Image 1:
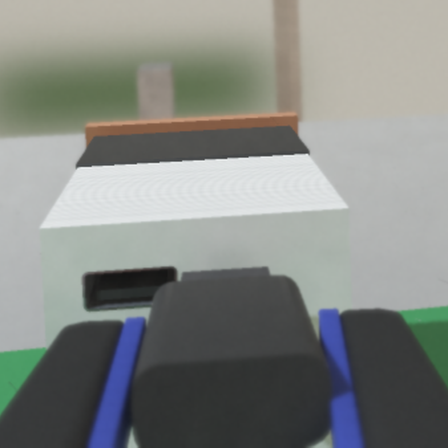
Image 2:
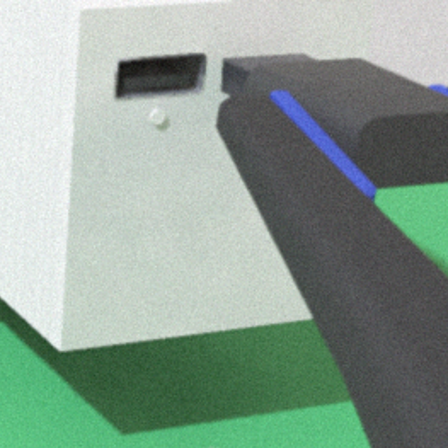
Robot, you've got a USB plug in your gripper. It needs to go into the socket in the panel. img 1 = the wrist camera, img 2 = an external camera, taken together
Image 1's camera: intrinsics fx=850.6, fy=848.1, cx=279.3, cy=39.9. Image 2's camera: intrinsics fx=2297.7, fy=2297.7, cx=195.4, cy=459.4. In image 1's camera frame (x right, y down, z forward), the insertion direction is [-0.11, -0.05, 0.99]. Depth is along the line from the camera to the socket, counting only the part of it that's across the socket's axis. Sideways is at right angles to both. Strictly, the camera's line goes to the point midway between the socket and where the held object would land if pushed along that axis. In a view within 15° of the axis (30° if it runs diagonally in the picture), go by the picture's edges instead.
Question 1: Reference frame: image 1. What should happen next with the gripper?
Tilt the USB plug's tail end 4° to the far side, pivoting on its leading end. Move the USB plug 13.1 mm left and 1.6 mm to the far side. Then guide it straight in.
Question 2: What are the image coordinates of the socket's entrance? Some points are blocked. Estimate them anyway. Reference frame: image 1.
[130, 288]
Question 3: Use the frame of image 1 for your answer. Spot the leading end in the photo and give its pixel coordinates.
[225, 285]
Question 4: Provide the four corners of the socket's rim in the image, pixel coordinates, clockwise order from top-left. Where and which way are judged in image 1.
[84, 274], [174, 268], [176, 302], [86, 309]
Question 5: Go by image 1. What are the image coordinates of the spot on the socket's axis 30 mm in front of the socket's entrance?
[111, 387]
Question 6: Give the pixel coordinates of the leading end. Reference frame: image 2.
[261, 72]
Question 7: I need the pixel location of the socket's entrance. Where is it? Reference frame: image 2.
[160, 76]
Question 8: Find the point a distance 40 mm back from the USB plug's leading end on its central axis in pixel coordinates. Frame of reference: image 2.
[424, 148]
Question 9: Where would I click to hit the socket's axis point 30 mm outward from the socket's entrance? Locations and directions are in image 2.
[274, 149]
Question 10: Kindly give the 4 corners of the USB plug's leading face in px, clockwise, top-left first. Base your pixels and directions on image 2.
[221, 57], [303, 52], [301, 86], [219, 92]
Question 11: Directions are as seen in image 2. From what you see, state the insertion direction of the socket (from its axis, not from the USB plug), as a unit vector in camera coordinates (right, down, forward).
[-0.46, -0.42, 0.78]
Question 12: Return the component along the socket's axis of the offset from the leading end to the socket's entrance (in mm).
3.0 mm
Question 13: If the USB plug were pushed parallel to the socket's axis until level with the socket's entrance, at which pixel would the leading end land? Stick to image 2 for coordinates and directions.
[250, 65]
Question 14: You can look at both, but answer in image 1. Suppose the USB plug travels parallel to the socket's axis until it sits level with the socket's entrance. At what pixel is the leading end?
[224, 277]
